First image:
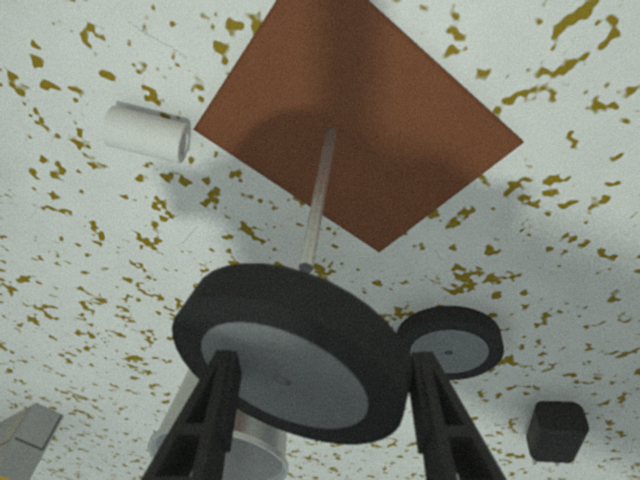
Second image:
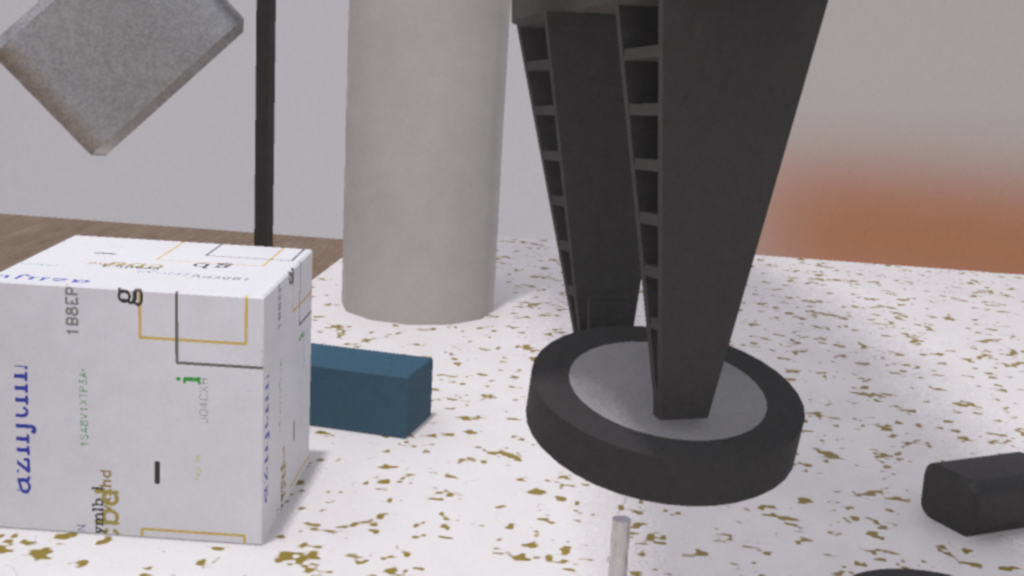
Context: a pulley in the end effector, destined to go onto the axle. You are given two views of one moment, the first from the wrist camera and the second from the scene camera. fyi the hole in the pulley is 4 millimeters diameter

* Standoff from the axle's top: 16.5 mm
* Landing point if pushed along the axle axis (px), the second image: x=652, y=516
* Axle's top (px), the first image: x=305, y=267
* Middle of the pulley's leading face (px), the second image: x=659, y=431
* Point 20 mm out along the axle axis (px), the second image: x=629, y=415
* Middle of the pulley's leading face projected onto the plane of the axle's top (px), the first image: x=308, y=285
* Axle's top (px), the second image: x=621, y=518
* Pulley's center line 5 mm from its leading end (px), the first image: x=289, y=362
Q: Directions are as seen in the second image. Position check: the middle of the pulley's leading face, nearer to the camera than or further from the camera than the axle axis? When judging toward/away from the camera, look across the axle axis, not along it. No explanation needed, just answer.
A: Further
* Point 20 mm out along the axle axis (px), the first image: x=292, y=339
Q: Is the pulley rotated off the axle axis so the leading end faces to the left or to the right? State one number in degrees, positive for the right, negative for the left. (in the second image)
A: -5
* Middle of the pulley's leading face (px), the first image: x=298, y=343
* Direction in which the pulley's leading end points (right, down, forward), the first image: [0.33, -0.66, 0.68]
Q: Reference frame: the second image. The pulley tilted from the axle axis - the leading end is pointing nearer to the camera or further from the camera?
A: Further
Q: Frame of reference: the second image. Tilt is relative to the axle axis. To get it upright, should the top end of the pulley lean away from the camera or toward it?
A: away
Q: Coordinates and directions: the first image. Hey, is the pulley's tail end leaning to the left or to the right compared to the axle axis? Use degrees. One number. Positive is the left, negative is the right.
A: 12
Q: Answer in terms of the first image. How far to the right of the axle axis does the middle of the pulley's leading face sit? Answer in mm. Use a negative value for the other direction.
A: 1.3
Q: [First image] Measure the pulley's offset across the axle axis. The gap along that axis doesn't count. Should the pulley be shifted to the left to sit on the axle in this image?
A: Yes
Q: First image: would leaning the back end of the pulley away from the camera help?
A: no
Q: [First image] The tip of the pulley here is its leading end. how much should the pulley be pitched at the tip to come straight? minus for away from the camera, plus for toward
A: -2°
